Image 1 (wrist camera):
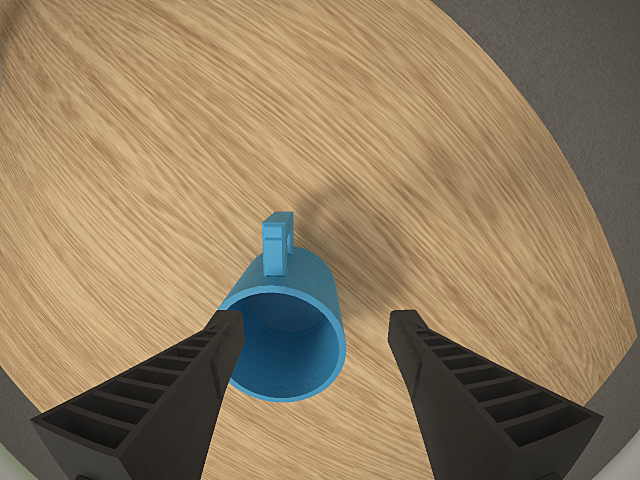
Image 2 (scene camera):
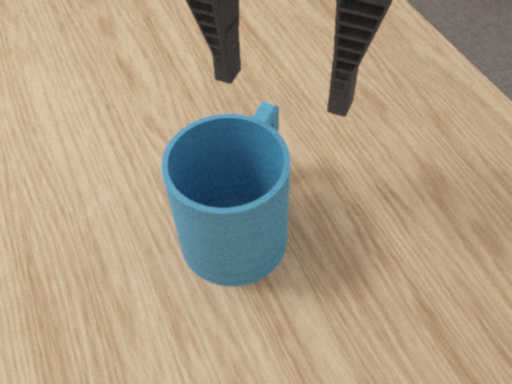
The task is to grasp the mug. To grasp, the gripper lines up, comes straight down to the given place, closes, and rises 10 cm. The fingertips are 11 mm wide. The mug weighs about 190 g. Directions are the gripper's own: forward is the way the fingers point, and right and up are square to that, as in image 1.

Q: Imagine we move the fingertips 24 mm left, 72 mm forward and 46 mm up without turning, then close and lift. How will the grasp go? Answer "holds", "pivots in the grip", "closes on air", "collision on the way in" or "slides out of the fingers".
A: closes on air

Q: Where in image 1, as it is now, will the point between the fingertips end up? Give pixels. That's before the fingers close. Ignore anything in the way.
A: [273, 192]

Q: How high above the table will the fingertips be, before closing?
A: 44 mm
